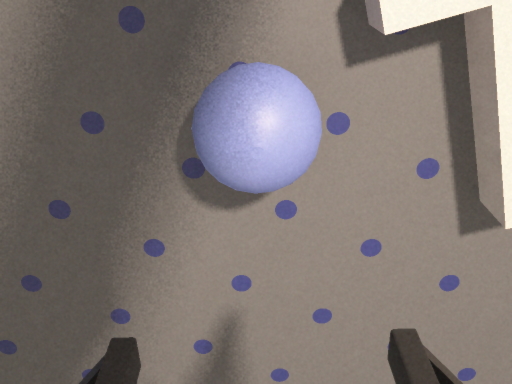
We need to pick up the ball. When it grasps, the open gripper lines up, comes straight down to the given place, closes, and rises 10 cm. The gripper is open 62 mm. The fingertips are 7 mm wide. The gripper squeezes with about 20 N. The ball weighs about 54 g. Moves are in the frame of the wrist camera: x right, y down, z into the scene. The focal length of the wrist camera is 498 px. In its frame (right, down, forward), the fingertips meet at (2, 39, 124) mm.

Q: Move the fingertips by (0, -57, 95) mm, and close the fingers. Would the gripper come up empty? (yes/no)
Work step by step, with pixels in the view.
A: Open fingertips: (190, 153) and (331, 148)
Their height above the table: 29 mm
Way in: clear.
The fingers overlap it by 26 mm from their tips.
Width at the pads: 54 mm
Once gripped, the pads press on it about 15° from head-on.
Weight: about 54 g
Center of mass: (256, 129), 10 mm horizontally from the middle of where it's gripped
The pads can hold that.
Answer: no

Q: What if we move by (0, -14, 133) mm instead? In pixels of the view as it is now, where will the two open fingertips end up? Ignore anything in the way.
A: (199, 241) and (319, 237)

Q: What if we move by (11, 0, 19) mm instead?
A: (192, 331) and (408, 325)

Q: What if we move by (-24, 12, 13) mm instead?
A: (63, 379) and (288, 372)

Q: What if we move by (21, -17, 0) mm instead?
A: (224, 281) and (472, 273)

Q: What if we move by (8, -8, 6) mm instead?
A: (175, 311) and (412, 304)
